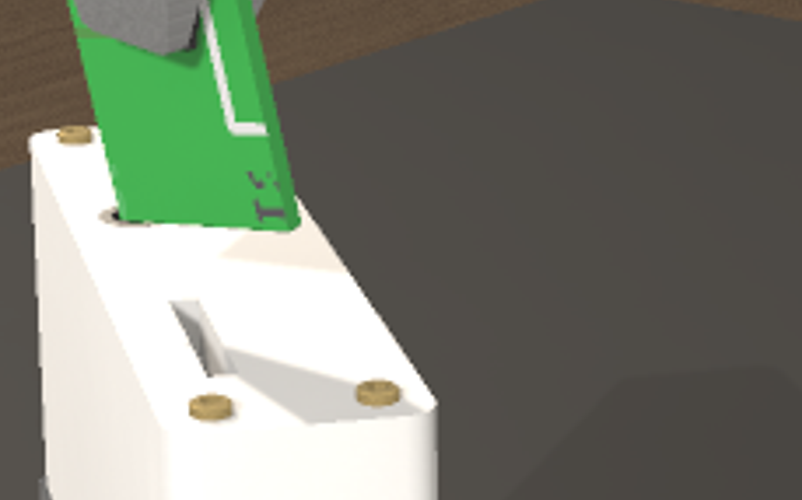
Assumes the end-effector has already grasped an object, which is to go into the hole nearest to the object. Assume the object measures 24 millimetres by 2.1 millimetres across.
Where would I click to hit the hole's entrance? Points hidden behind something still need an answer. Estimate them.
(202, 336)
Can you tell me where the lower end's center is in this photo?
(209, 223)
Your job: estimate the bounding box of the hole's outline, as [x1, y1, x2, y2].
[168, 298, 239, 377]
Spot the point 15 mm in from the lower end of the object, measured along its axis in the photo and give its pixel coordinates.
(178, 89)
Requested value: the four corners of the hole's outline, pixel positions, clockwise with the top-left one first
(168, 301), (198, 298), (239, 374), (207, 377)
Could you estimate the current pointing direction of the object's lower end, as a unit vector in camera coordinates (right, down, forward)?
[0.23, 0.93, 0.29]
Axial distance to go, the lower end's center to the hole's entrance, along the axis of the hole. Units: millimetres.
12.6 mm
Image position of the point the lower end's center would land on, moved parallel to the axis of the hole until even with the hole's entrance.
(213, 337)
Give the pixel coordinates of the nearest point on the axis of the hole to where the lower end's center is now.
(198, 223)
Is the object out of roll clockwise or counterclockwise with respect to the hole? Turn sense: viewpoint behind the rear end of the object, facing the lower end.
counterclockwise
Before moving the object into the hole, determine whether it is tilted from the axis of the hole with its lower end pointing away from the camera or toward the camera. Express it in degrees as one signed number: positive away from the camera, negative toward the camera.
1
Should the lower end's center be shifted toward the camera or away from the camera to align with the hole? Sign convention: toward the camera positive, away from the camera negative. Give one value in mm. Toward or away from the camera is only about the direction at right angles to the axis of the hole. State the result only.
-0.3
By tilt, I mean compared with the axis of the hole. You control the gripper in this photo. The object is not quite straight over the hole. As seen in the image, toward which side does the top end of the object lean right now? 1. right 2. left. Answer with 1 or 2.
2
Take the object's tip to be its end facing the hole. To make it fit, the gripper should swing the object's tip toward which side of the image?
Left
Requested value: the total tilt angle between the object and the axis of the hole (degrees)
11 degrees
